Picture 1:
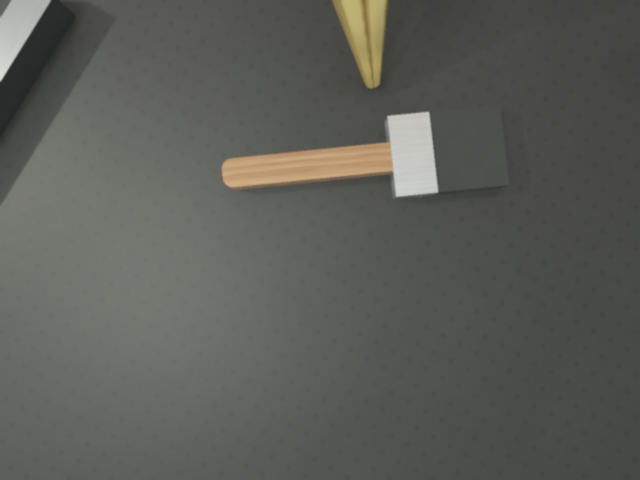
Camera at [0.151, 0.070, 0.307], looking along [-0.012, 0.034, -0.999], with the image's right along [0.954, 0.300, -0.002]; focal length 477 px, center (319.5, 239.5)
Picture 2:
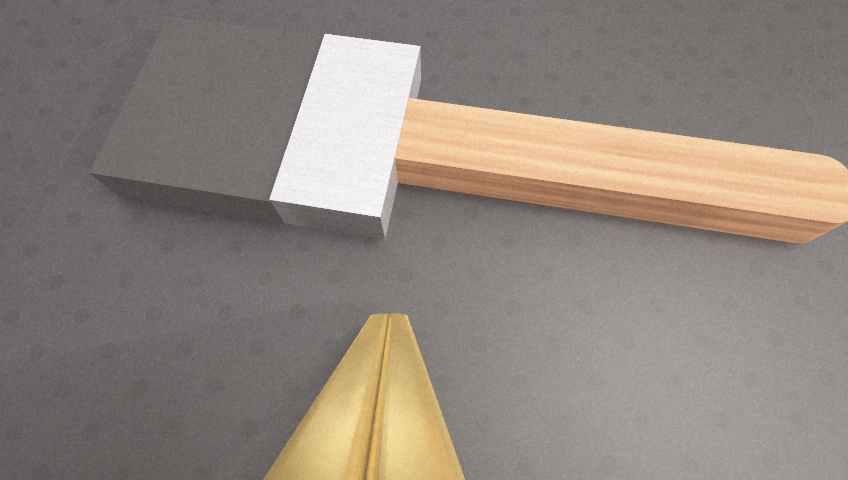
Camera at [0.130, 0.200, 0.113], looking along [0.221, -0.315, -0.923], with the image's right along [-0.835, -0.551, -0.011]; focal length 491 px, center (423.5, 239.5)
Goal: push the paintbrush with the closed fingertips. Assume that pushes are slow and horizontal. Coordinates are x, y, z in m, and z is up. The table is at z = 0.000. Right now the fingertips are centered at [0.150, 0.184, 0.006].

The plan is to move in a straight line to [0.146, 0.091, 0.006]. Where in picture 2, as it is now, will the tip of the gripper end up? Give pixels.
[594, 53]

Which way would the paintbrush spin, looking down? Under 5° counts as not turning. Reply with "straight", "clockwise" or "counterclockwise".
counterclockwise

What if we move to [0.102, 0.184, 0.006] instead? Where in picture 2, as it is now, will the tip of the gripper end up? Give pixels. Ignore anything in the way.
[589, 455]
